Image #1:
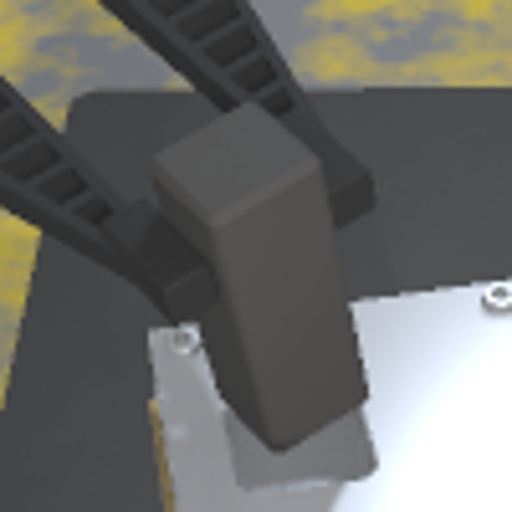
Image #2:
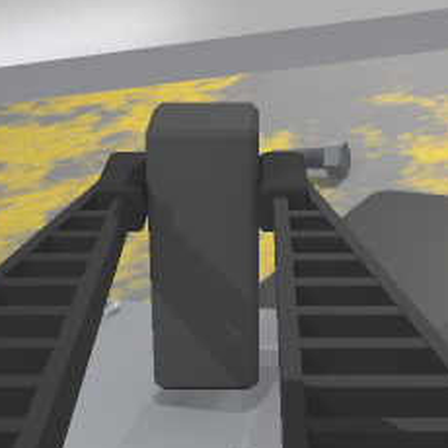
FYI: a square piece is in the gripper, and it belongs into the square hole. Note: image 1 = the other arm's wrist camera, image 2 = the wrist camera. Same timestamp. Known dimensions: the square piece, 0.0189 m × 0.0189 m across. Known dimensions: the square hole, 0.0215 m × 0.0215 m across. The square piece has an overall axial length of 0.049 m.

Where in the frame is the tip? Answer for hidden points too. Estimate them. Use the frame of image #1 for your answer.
x=294, y=398
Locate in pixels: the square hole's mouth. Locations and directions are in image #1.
x=299, y=438
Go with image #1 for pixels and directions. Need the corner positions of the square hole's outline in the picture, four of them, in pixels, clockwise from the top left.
x=223, y=404, x=353, y=385, x=378, y=474, x=242, y=494
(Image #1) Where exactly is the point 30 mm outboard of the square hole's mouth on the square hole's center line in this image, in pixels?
x=291, y=287
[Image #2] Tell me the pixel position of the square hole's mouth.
x=223, y=374
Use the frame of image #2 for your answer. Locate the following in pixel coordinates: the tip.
x=208, y=365
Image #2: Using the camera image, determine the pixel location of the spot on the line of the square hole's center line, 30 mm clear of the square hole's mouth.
x=193, y=234
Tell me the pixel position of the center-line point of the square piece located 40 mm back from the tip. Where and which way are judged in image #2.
x=204, y=165
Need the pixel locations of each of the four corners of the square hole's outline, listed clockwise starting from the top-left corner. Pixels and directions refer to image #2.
x=198, y=341, x=294, y=348, x=251, y=412, x=148, y=401
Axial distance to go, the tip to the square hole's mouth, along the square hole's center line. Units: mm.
4.7 mm
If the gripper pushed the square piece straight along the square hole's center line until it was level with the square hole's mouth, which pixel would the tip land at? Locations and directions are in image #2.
x=213, y=386
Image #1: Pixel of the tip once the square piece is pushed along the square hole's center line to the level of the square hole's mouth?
x=296, y=421
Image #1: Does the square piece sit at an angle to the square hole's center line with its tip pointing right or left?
right
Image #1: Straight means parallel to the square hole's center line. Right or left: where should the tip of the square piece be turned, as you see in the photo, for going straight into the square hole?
left
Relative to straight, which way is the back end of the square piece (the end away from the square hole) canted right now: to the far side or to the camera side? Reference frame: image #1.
Camera side
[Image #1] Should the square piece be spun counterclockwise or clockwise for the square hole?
Clockwise
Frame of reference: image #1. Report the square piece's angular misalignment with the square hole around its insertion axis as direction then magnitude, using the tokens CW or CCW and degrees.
CCW 23
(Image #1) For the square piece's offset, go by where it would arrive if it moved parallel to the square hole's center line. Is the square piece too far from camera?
Yes
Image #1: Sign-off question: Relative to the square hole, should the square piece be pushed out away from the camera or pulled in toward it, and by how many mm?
In toward the camera, 4.2 mm
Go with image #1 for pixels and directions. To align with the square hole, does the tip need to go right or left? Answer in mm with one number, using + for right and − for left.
0.4
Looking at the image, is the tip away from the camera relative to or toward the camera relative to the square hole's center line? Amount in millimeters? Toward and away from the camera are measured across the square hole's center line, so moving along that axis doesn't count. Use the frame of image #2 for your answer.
toward, 3.5 mm
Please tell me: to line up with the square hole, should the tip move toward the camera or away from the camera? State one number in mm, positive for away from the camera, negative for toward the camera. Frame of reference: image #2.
3.5
